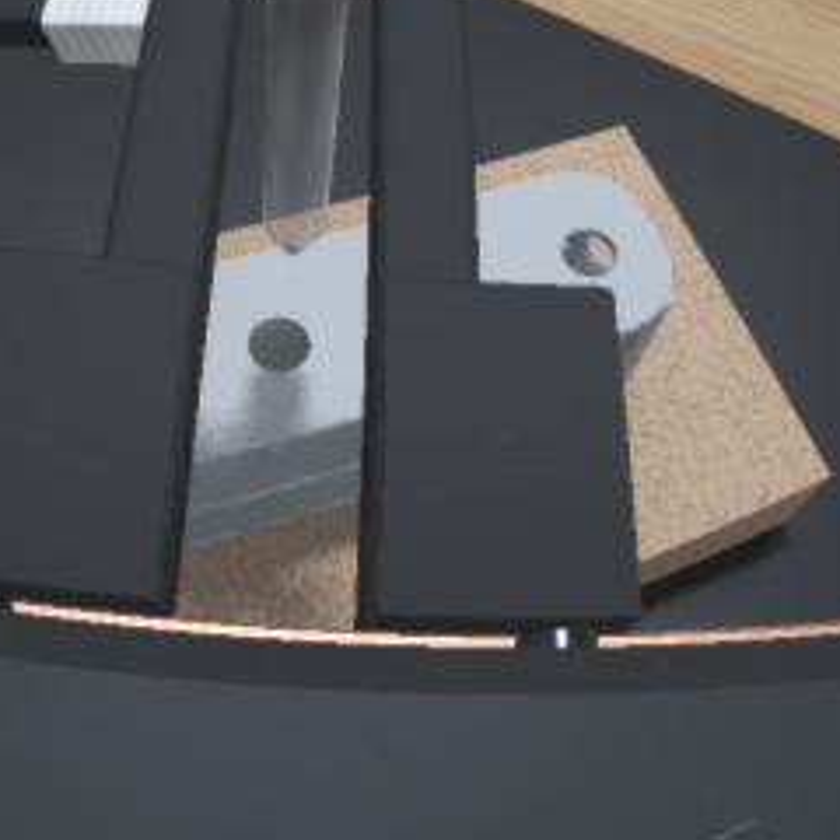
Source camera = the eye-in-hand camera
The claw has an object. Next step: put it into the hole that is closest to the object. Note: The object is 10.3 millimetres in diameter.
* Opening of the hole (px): (279, 344)
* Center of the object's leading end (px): (292, 249)
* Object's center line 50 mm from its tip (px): (305, 46)
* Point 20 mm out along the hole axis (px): (282, 290)
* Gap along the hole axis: 32.5 mm
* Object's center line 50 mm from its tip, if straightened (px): (305, 46)
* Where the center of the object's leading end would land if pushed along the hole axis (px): (285, 342)
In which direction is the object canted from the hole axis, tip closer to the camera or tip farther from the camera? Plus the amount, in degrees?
0 degrees
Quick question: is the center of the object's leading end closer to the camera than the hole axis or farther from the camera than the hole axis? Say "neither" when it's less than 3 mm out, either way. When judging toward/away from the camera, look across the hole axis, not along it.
neither
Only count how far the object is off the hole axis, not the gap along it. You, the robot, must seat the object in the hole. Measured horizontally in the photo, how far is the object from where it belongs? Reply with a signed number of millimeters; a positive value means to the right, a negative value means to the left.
+1.1 mm
